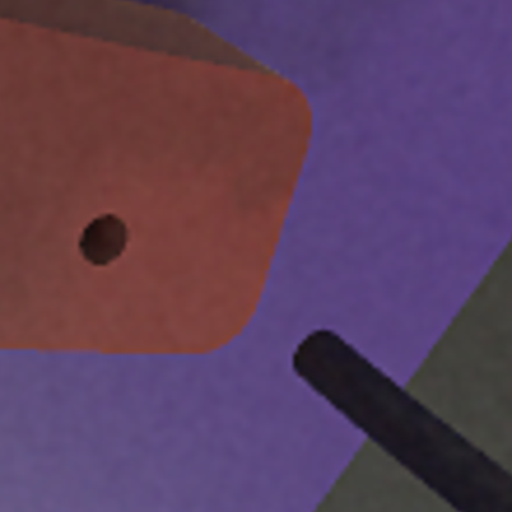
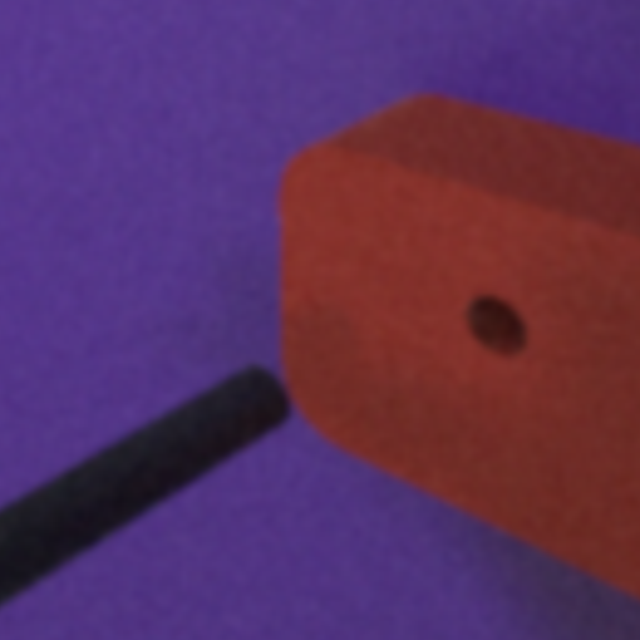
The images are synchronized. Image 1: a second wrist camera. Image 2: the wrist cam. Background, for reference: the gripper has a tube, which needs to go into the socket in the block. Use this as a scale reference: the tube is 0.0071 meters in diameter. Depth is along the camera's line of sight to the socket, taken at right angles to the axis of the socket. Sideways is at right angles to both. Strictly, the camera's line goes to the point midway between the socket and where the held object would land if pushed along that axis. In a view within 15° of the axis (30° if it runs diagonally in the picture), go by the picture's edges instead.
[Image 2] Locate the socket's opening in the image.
(496, 325)
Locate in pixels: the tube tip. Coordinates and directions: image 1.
(316, 353)
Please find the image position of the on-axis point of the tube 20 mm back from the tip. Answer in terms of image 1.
(420, 441)
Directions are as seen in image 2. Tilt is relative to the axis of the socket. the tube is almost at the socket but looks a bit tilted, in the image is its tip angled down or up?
its tip is angled down.
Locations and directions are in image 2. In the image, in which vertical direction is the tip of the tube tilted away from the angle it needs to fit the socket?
Down
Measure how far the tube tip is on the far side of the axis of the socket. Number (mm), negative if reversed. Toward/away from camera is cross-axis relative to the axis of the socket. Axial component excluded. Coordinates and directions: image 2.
8.7
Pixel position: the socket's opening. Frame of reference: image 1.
(104, 240)
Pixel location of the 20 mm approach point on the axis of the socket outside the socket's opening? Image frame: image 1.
(179, 310)
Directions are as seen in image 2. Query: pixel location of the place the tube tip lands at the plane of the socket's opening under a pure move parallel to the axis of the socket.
(403, 298)
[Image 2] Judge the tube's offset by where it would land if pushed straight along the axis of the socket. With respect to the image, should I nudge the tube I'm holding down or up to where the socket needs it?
down
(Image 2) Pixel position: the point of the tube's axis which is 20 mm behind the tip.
(158, 459)
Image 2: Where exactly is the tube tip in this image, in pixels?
(263, 395)
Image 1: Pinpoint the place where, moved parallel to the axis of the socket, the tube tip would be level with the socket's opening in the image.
(177, 239)
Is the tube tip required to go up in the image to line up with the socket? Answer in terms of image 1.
No
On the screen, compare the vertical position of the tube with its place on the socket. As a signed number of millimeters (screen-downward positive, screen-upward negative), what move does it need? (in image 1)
+7.1 mm
